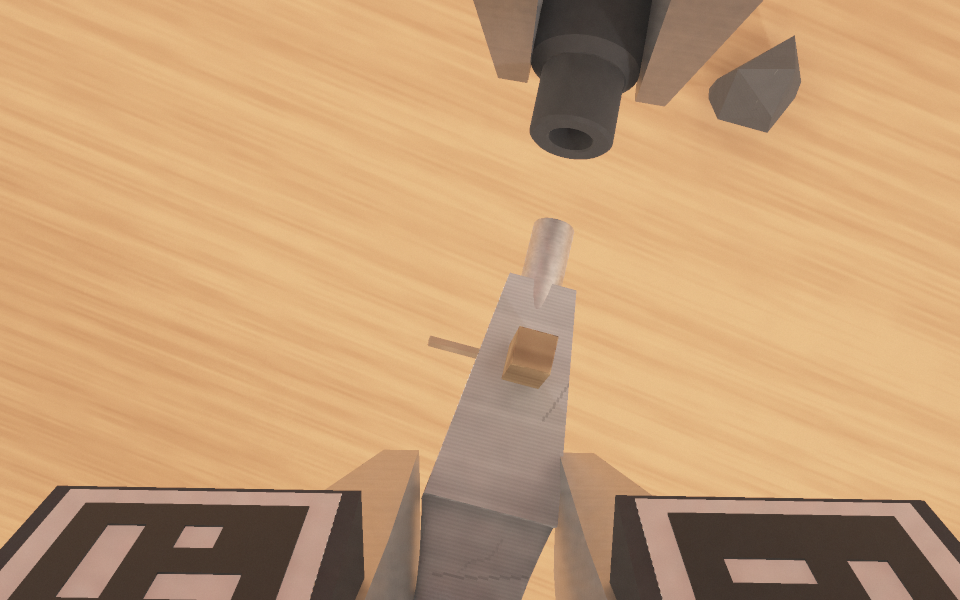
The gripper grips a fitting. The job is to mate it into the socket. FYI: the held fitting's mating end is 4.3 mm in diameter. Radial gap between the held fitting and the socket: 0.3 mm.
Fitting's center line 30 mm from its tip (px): [485, 517]
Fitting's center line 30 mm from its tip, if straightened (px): [497, 519]
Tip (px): [554, 226]
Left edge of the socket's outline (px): [548, 136]
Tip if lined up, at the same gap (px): [553, 227]
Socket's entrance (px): [570, 140]

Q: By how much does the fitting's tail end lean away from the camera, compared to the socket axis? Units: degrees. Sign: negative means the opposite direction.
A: 0
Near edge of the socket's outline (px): [572, 129]
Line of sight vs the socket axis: 61°

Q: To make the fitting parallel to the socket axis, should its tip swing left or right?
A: Left
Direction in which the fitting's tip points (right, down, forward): [0.24, -0.92, 0.31]
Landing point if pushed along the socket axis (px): [571, 140]
